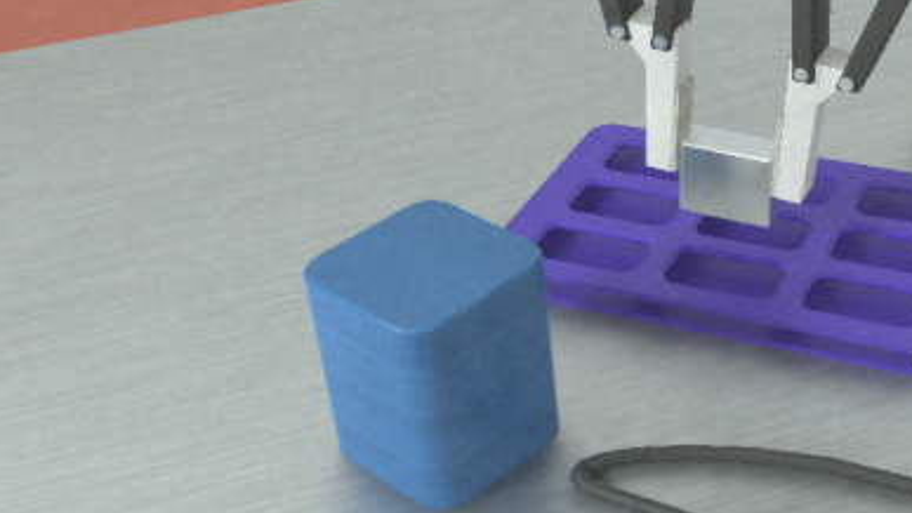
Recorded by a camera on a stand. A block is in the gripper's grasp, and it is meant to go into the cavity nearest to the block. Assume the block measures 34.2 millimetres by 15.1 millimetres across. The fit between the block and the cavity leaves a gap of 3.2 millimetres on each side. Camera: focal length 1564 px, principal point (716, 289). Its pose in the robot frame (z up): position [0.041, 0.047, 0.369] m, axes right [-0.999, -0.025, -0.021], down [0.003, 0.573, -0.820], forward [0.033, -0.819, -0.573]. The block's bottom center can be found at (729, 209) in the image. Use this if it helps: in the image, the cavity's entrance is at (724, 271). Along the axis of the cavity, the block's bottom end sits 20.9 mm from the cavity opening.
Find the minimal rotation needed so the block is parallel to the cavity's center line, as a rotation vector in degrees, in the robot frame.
[-1, 3, 0]
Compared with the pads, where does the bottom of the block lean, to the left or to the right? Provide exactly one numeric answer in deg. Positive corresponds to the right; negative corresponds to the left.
+3
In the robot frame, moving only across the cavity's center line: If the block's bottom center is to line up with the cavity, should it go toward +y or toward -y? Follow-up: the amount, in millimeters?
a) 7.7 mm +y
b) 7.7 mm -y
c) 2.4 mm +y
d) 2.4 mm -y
a
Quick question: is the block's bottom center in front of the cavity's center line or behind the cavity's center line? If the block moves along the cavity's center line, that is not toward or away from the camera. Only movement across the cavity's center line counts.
behind
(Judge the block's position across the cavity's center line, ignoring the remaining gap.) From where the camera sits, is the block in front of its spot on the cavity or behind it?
behind
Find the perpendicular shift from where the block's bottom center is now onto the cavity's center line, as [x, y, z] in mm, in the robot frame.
[2.2, 7.7, 0.0]
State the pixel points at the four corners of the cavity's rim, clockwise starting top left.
(681, 245), (788, 265), (768, 298), (659, 277)
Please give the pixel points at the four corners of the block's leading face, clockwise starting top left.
(693, 191), (780, 209), (768, 228), (679, 209)
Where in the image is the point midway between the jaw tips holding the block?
(729, 174)
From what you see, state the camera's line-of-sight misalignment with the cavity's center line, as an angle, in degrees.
56°
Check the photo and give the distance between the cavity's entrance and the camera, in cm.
55.1 cm
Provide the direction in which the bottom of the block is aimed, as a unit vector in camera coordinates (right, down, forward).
[-0.03, 0.83, 0.56]
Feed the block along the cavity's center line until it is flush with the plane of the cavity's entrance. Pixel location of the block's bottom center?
(730, 259)
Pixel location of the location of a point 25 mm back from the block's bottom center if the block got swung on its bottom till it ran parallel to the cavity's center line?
(728, 147)
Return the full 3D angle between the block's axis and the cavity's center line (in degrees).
3°
